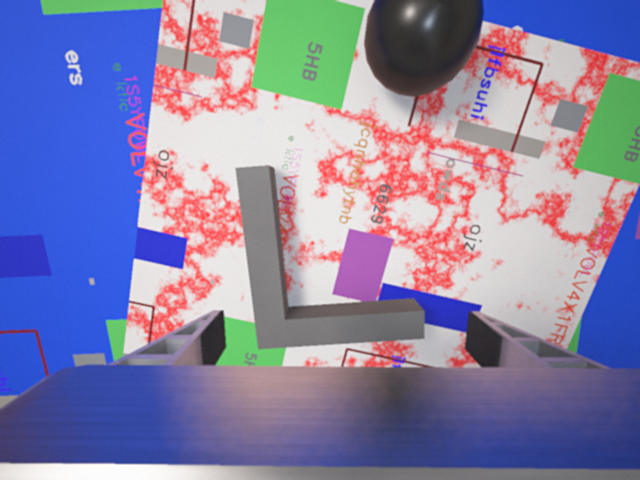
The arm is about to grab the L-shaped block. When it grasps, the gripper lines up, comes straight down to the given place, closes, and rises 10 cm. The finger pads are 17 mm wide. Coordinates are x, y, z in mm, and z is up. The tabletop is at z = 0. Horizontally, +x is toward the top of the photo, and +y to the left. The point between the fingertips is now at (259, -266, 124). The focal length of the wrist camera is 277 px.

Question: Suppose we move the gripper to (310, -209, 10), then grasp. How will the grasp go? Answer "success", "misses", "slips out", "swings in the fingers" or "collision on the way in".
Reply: success
